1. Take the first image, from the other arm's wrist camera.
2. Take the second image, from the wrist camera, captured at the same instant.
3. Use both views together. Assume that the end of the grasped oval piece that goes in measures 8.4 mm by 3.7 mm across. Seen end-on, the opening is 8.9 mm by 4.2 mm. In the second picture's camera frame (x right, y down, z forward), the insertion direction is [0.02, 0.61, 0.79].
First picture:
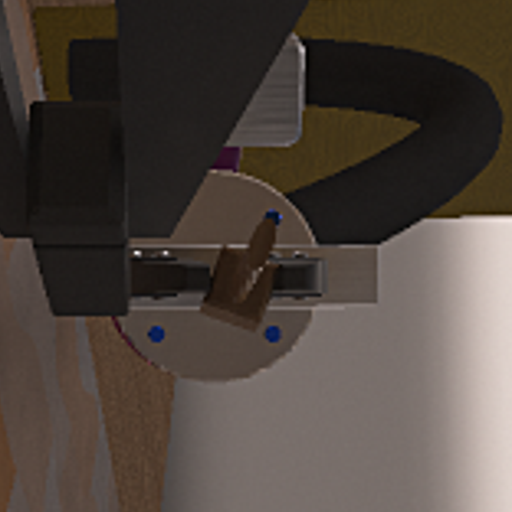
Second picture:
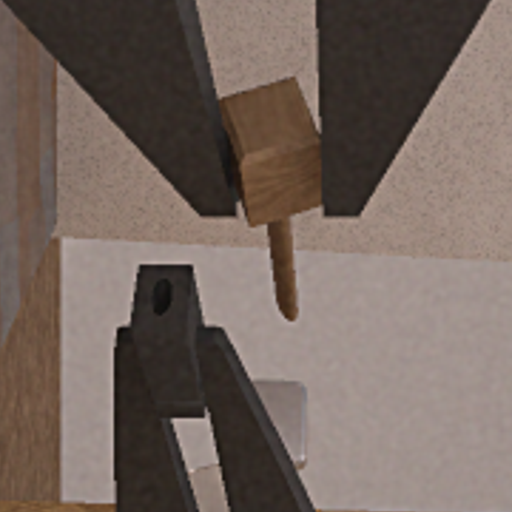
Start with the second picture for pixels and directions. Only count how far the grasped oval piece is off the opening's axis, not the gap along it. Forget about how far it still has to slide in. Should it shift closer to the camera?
No
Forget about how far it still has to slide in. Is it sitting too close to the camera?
Yes
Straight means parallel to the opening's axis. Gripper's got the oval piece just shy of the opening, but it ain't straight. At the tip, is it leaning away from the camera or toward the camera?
Away
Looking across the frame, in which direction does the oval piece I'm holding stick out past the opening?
To the right.
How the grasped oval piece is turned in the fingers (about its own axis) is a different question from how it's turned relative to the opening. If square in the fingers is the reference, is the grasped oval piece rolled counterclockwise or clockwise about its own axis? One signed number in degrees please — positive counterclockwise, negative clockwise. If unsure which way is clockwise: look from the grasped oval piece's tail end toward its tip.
20
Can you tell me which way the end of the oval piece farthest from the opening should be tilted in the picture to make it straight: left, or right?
Right
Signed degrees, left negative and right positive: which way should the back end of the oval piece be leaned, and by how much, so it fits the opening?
+2°
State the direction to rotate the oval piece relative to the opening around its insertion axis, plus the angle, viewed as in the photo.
clockwise, 20°
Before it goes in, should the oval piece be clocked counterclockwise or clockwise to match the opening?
clockwise
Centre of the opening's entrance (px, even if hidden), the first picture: x=91, y=263
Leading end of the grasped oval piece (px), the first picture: x=261, y=244
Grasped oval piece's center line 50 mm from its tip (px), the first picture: x=239, y=287
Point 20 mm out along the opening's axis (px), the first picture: x=97, y=302
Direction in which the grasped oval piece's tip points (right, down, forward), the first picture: [-0.01, -0.17, -0.99]
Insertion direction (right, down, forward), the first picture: [0.00, -0.34, -0.94]
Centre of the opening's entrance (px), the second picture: x=161, y=296
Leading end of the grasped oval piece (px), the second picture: x=286, y=302
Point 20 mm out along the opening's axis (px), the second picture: x=146, y=236
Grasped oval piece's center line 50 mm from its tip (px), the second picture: x=273, y=168
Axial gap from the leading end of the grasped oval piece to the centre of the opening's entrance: 6 mm
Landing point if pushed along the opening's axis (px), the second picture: x=287, y=318
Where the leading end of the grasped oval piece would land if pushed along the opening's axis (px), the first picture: x=265, y=231
